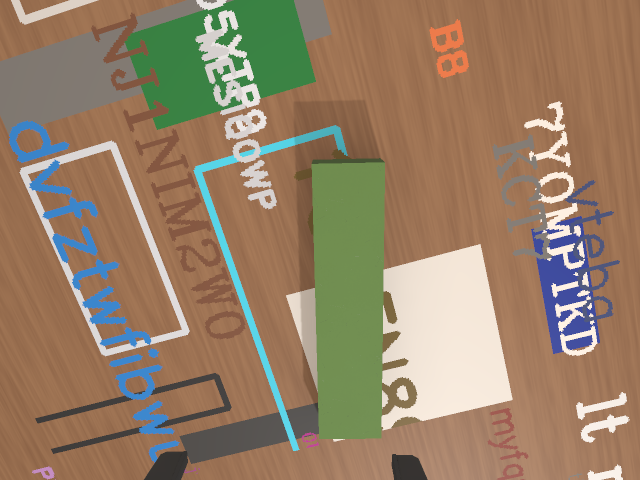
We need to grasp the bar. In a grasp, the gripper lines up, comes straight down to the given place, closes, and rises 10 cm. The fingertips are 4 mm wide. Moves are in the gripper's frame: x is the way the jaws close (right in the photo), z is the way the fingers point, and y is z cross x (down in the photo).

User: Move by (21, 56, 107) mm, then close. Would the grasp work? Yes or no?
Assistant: Yes
